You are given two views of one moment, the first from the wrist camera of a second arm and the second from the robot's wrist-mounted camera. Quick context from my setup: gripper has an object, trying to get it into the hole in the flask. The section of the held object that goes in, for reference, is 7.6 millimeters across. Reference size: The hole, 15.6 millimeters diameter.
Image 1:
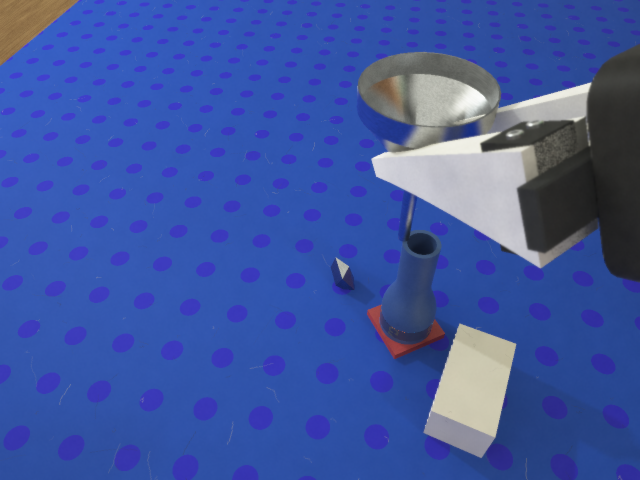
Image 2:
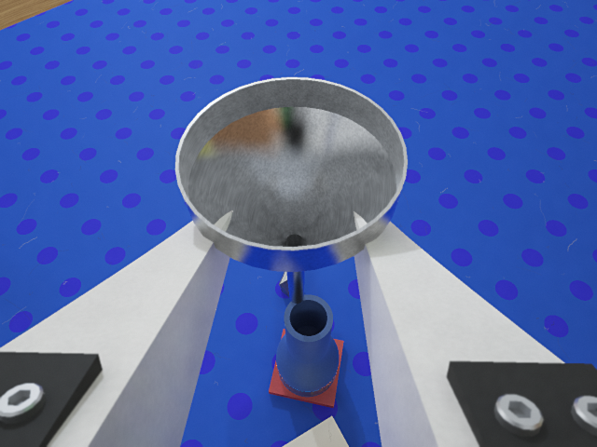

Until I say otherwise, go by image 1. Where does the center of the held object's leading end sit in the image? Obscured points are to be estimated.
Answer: (403, 237)
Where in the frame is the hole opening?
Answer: (421, 243)
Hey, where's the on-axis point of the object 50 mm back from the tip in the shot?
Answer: (415, 164)
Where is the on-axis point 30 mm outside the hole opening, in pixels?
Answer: (430, 202)
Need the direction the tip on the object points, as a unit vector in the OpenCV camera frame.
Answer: [0.02, 0.67, 0.74]
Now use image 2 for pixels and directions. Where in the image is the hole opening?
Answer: (308, 317)
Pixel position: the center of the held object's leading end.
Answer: (296, 296)
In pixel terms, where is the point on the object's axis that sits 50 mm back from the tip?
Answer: (294, 235)
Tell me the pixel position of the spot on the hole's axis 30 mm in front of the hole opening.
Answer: (309, 287)
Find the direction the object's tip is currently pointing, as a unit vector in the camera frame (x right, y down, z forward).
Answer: [0.02, 0.56, 0.83]
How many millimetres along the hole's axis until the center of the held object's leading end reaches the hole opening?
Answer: 0 mm
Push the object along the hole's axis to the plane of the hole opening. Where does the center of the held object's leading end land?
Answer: (296, 297)
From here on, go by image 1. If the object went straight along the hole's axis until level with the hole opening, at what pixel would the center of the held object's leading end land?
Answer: (403, 237)
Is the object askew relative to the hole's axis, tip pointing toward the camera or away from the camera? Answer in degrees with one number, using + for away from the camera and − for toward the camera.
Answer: 0
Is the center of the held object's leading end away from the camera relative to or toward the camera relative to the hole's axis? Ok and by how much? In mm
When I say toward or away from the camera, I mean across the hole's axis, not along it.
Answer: away, 2 mm
